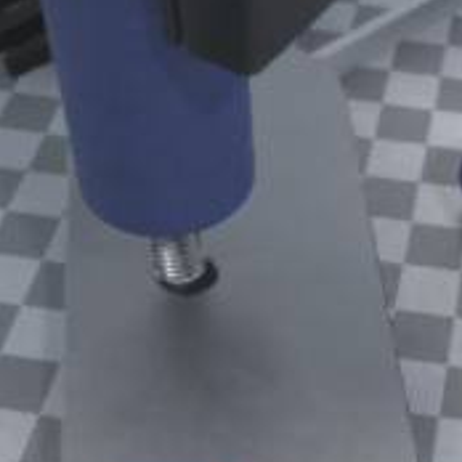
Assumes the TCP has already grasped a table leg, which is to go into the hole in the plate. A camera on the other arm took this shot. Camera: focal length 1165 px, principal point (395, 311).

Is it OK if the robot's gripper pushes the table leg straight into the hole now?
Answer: Not yet. Shift the table leg 1 mm right and 2 mm away from the camera. Then push it straight in.

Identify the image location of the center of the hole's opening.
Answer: (187, 270)

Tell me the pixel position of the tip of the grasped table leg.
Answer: (180, 265)

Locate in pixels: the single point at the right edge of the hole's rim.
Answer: (216, 266)

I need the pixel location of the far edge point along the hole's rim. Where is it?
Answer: (184, 250)

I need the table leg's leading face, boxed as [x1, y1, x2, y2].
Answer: [155, 246, 205, 284]

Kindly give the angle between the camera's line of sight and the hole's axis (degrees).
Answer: 42

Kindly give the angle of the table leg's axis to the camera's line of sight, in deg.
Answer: 40

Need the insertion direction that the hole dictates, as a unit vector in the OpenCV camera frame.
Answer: [-0.03, 0.63, 0.78]

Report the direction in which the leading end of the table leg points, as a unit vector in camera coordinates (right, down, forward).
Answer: [-0.06, 0.61, 0.79]

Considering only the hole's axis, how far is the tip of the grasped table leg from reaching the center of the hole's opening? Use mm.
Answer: 4 mm

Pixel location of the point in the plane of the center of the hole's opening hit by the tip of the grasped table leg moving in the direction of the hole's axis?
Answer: (183, 282)

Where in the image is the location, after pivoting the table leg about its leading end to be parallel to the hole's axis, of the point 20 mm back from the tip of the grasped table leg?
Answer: (164, 172)

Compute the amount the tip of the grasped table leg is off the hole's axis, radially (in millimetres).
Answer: 2
